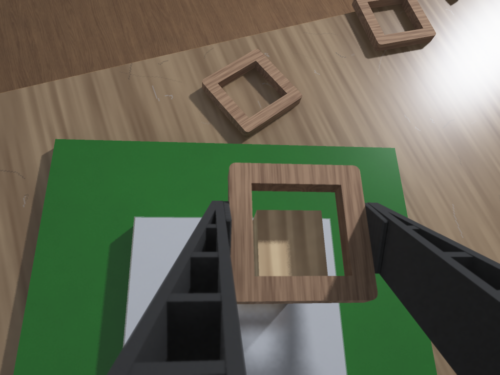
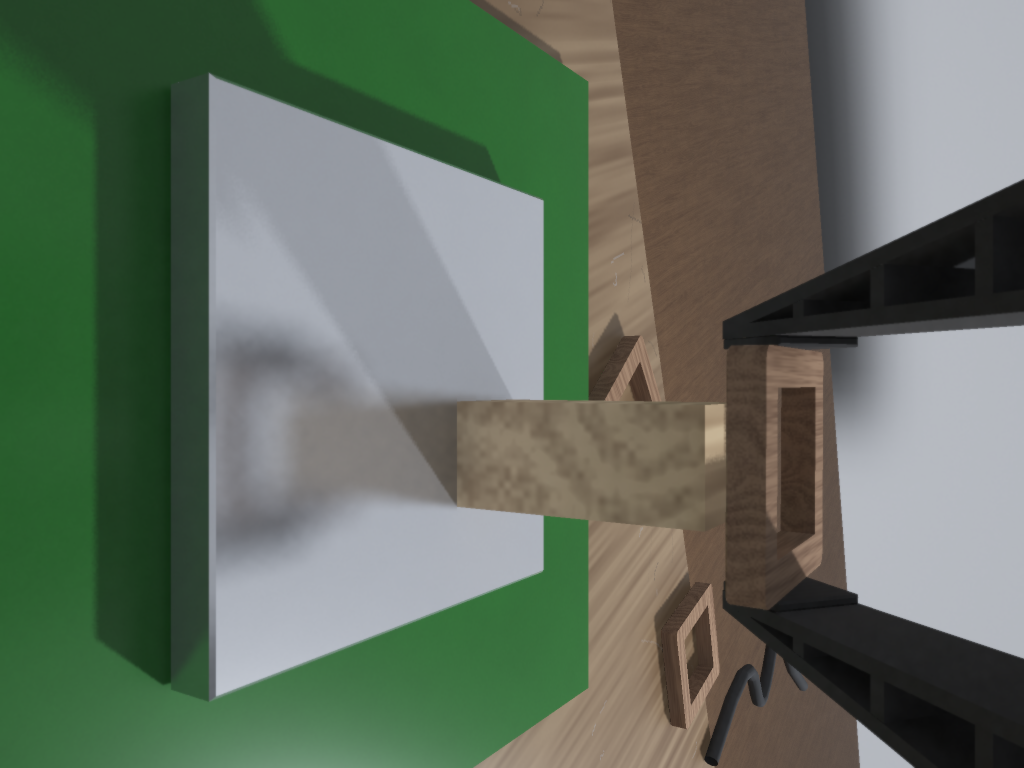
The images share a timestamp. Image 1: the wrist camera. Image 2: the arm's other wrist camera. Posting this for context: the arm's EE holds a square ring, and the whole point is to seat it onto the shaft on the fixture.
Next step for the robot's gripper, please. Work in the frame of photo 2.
It's lined up and straight, so guide it straight on.
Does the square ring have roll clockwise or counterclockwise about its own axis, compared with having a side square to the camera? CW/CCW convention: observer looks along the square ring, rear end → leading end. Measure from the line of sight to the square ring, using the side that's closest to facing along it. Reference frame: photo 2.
Counterclockwise
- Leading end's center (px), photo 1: [295, 233]
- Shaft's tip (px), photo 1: [291, 242]
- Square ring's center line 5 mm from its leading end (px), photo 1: [298, 229]
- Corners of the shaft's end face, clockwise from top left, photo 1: [256, 209], [321, 210], [327, 276], [259, 276]
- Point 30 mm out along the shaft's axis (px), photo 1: [313, 214]
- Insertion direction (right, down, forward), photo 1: [-0.10, 0.38, 0.92]
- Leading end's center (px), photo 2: [761, 464]
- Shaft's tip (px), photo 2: [724, 463]
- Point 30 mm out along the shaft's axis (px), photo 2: [892, 472]
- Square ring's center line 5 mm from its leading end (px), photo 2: [787, 466]
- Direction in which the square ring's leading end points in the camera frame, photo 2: [-0.84, -0.01, 0.54]
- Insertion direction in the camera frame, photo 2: [-0.84, 0.00, 0.54]
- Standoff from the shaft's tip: 6.8 mm
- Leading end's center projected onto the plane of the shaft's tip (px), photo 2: [726, 462]
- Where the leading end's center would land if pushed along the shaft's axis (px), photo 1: [291, 239]
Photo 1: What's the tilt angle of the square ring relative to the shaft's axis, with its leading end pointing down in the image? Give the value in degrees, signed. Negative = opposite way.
0.0
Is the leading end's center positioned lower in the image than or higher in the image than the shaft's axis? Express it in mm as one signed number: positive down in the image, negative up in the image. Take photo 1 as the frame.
-1.1
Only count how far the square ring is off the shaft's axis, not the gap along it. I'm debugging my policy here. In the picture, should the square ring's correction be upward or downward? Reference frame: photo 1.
Downward
